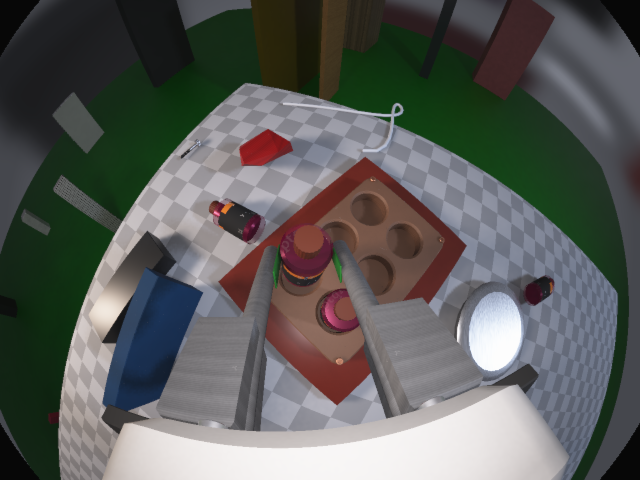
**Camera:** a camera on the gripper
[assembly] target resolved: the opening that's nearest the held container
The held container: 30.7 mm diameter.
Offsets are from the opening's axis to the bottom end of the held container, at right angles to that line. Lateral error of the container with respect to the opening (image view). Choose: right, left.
Right
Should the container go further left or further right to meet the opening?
left
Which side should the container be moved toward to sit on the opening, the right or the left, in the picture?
left
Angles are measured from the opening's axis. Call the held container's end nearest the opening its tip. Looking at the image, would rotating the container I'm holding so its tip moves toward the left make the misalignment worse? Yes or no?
Yes
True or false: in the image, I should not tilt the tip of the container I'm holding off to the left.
True
